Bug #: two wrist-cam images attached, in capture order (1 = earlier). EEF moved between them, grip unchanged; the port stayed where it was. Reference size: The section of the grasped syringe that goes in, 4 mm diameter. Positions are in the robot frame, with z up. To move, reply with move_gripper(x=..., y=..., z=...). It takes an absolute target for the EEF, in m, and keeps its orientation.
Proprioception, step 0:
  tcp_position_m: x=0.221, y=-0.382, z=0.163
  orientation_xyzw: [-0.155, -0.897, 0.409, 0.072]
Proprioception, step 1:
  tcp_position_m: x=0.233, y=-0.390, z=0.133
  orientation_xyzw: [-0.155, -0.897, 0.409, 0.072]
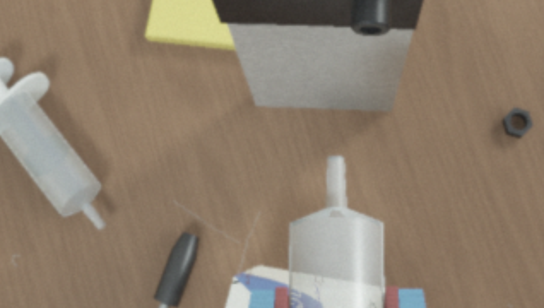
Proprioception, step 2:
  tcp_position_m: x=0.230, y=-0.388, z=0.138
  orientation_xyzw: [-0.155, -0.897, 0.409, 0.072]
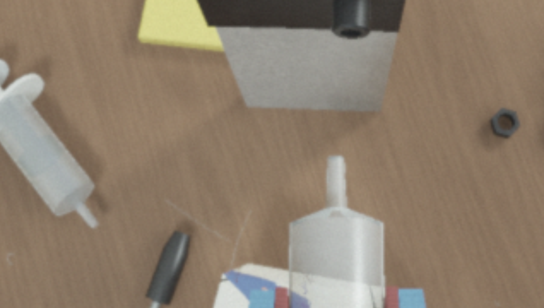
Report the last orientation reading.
[-0.155, -0.897, 0.409, 0.072]
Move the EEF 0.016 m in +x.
move_gripper(x=0.246, y=-0.388, z=0.138)
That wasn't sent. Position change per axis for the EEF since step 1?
x=-0.003, y=0.002, z=0.005
